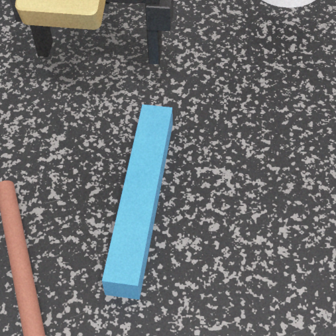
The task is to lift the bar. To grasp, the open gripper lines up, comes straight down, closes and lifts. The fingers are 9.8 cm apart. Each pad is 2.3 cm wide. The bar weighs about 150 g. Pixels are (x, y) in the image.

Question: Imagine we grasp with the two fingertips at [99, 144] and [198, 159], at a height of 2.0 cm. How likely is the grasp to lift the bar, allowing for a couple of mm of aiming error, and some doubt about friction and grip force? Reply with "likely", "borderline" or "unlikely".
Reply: likely
